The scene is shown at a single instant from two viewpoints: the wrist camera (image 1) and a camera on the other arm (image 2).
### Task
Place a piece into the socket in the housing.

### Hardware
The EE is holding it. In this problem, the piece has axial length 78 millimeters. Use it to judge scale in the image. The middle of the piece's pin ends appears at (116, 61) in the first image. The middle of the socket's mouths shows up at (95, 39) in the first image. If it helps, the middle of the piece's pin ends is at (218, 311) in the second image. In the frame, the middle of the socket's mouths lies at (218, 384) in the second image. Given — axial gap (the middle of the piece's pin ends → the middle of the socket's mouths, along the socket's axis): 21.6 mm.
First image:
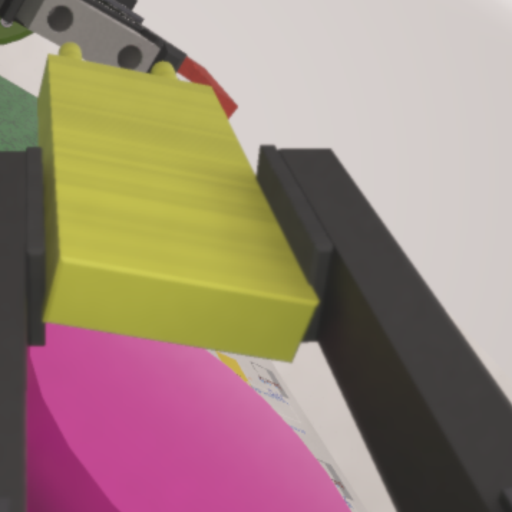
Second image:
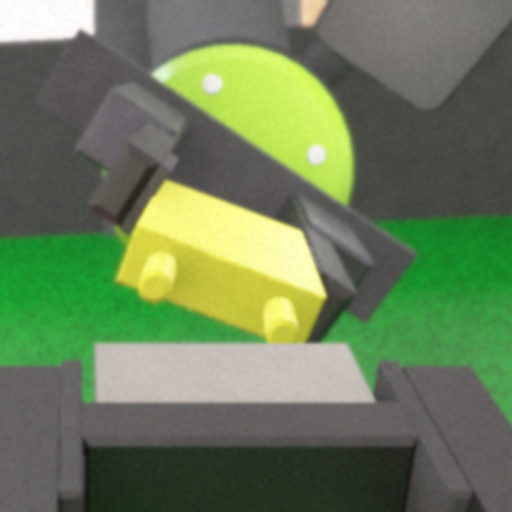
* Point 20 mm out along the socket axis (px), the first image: (125, 63)
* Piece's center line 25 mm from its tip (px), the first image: (130, 115)
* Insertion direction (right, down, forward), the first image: [-0.23, -0.37, 0.90]
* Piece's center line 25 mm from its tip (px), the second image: (220, 276)
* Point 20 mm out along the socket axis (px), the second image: (201, 313)
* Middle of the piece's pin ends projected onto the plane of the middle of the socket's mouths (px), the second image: (239, 387)
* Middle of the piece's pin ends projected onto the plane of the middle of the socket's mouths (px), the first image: (85, 35)

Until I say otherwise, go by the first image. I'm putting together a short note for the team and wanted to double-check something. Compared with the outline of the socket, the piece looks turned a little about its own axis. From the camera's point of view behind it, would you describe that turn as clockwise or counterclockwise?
Counterclockwise

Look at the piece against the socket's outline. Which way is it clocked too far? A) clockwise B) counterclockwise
B

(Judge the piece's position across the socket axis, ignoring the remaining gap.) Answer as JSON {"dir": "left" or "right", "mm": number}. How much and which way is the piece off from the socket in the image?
{"dir": "left", "mm": 2.3}

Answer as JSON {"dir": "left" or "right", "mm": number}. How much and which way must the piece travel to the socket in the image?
{"dir": "right", "mm": 2.3}

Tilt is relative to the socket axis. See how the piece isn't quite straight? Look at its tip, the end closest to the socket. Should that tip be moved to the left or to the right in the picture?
Left

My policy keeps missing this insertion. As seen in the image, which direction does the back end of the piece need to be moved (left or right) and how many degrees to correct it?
Right, 12 degrees

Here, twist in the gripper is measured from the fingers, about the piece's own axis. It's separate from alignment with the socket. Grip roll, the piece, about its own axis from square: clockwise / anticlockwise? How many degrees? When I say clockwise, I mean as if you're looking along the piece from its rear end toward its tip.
Clockwise, 13 degrees

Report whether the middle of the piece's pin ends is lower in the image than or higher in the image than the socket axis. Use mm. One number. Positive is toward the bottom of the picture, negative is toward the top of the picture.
-0.9

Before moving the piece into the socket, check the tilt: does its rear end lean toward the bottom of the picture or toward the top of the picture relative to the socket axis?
Down

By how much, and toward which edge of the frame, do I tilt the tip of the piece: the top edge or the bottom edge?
5° toward the bottom edge
